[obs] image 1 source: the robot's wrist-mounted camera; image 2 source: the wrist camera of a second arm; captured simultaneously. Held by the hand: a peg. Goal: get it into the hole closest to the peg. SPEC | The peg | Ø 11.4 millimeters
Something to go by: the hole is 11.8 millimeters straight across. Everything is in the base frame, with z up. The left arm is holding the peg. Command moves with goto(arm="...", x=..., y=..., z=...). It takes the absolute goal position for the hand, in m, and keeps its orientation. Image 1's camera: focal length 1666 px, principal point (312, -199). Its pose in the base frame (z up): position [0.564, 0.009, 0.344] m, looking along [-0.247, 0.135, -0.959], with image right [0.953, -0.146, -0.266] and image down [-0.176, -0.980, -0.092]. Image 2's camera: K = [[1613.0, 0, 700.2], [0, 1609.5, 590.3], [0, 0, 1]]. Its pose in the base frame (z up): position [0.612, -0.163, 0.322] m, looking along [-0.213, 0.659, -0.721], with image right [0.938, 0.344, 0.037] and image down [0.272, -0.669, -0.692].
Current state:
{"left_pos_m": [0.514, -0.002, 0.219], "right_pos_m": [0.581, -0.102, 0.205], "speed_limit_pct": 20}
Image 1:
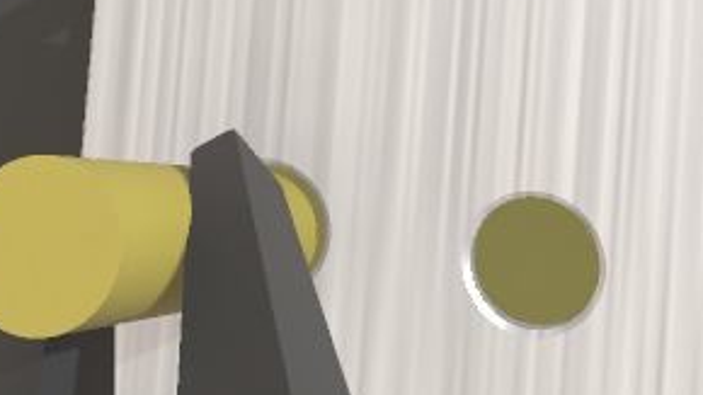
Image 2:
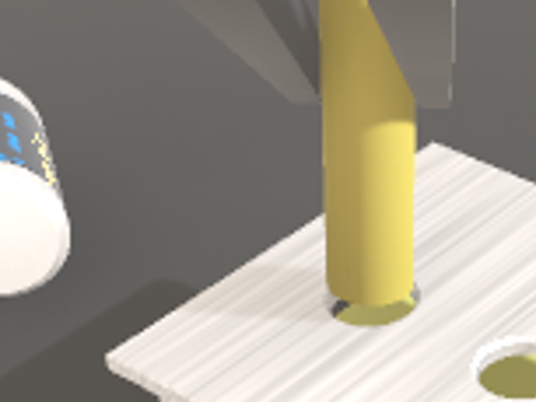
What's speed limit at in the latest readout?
20%
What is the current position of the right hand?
[0.581, -0.102, 0.205]
